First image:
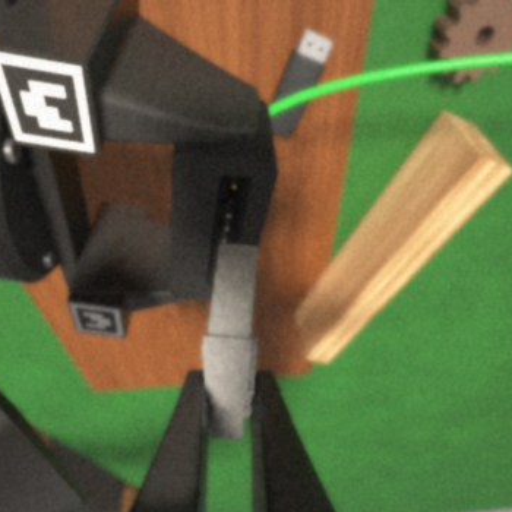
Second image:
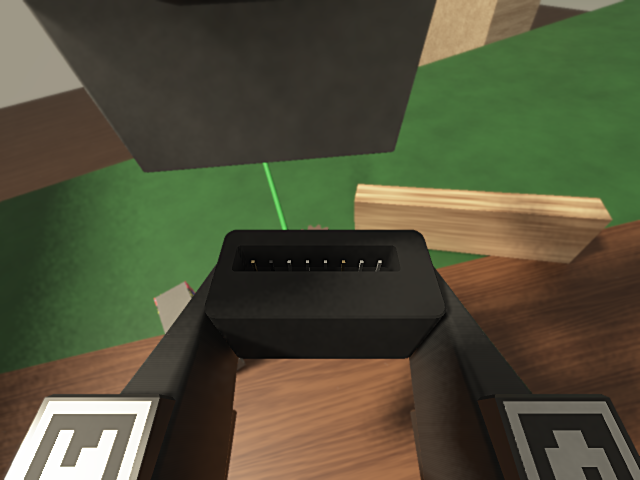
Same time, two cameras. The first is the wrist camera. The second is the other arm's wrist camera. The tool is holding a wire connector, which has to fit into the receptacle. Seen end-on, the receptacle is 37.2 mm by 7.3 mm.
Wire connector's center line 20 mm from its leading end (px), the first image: (227, 392)
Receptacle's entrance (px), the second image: (316, 258)

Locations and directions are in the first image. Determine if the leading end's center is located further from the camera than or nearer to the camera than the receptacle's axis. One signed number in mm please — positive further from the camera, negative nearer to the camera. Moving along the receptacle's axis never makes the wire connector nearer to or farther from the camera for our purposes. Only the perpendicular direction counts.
-6.2

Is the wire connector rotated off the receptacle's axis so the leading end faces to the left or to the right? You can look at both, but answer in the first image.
Right
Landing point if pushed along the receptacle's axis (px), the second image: (288, 256)

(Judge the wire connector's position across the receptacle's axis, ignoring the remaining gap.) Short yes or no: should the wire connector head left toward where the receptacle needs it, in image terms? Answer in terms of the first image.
Yes

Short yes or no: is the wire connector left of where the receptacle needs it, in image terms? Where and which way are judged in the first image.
No
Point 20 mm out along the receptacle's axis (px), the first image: (227, 300)
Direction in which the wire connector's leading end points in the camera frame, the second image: [0.00, 0.54, 0.84]
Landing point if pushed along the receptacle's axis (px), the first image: (231, 220)

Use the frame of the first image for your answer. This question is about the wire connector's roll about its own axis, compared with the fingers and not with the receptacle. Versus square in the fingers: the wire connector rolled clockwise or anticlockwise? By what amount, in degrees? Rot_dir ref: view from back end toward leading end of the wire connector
0 deg
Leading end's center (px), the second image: (272, 148)
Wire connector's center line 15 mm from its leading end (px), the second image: (252, 31)
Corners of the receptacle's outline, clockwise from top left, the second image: (237, 245), (395, 245), (401, 271), (231, 271)
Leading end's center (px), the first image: (235, 308)

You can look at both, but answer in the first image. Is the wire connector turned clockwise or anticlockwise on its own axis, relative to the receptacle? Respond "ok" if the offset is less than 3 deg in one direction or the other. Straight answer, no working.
Anticlockwise

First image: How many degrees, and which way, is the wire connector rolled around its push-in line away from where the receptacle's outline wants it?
7° counterclockwise.
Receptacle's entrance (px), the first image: (225, 239)
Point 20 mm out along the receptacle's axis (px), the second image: (315, 188)
